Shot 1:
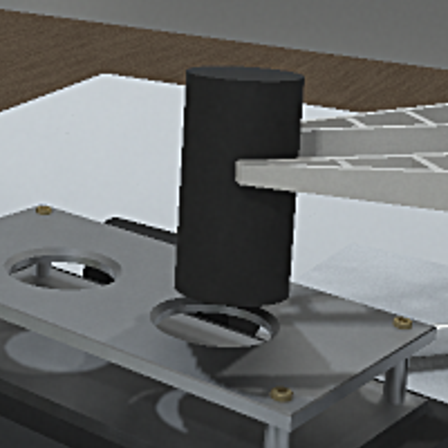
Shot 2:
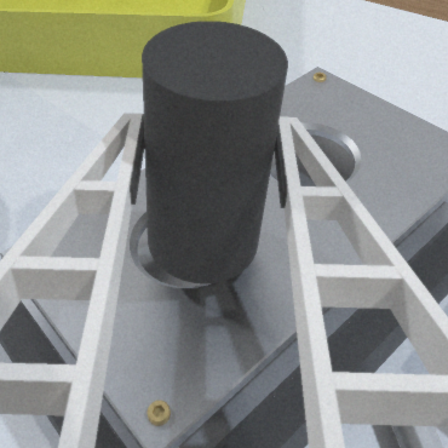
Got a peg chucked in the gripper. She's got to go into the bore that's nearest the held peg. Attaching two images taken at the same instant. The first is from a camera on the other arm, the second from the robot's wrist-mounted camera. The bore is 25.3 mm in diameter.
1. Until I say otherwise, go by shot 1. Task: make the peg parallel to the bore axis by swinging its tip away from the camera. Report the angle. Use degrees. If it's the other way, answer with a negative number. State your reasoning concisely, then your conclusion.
Tip at (231, 289)
30 mm back along its center line: (239, 155)
If it were straight, that would be at (242, 158)
The difference has a component of 3.2 px farther from the camera
At about 1.23 px/mm, that's 3.2 / 1.23 = 2.6 mm
Its tail end leans asin(2.6 / 30) = 5° that way, so its tip points closer to the camera
So: 5

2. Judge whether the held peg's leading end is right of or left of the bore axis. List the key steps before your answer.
Tip at (231, 289), bore at (214, 320)
Gap along the axis ≈ 5.5 mm
Pushed straight in, it lands at (229, 313)
Its miss has a component of 14.2 px right
Scale that way ≈ 4.62 px/mm
Offset = 14.2 / 4.62 = 3.1 mm
So: right

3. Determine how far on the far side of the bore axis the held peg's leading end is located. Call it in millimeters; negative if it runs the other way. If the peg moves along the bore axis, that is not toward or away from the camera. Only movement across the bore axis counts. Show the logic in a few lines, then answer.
Shot 1: tip at (231, 289), bore at (214, 320)
Shot 2: tip at (203, 236), bore at (188, 238)
Let g be the gap along the axis, d the offset away from shot 1's camera, and s the offset to the right in shot 1
s ≈ 3.1 mm
In shot 1 it looks 6.9 mm out along the axis: 0.93 g + 0.38 d = 6.9
In shot 2 it looks 3.3 mm across the axis (right is positive): 0.93 d - 0.38 s = 3.3
Solving: g = 5.5 mm, d = 4.8 mm
So: 4.8

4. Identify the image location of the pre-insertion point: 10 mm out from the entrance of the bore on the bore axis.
(218, 276)

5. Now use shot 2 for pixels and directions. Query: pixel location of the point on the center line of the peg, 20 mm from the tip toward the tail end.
(207, 173)

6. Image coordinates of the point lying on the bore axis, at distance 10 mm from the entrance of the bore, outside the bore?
(185, 209)

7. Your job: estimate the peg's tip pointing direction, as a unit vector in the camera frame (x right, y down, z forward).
[-0.05, 0.76, 0.64]

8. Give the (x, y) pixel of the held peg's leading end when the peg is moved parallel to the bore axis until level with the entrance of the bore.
(204, 252)
